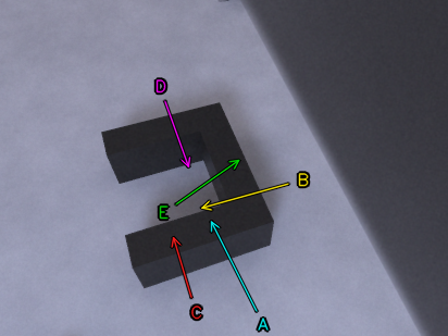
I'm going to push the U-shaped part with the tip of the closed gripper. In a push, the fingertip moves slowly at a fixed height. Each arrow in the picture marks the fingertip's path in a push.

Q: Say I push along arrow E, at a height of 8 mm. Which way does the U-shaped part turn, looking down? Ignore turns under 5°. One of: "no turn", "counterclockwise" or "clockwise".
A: no turn
